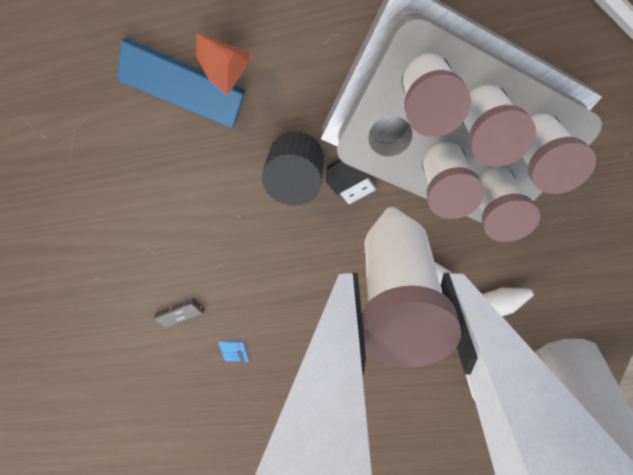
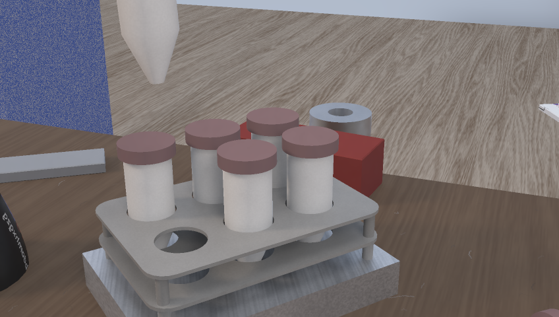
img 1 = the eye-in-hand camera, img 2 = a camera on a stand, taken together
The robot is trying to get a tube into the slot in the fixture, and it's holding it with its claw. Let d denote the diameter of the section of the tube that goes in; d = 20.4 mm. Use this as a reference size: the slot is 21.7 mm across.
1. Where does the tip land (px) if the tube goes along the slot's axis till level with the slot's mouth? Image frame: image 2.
(169, 242)
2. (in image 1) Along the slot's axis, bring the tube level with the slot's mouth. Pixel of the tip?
(381, 132)
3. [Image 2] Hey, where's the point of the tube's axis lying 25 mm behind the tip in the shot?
(148, 12)
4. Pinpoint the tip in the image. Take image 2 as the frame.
(157, 82)
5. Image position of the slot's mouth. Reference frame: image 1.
(390, 136)
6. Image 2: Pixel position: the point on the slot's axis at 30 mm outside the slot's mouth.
(176, 171)
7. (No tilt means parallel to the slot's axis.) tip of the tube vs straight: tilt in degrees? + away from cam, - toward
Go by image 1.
+4°
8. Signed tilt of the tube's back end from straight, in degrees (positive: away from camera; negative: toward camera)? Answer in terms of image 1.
-4°
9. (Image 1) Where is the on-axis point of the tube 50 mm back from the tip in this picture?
(407, 314)
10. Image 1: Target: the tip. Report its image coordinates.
(391, 213)
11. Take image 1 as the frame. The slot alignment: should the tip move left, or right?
right
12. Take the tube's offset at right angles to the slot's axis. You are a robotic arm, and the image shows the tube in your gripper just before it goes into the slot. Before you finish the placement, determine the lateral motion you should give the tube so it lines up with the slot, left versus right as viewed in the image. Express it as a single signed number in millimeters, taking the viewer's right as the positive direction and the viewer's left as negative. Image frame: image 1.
+4.0 mm
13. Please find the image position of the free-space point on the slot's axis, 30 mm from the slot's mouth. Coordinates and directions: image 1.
(395, 168)
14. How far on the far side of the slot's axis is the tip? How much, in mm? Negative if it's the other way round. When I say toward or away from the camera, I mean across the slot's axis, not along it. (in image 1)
-3.2
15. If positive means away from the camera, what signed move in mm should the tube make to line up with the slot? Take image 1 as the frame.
+3.2 mm
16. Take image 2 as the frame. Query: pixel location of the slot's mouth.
(181, 239)
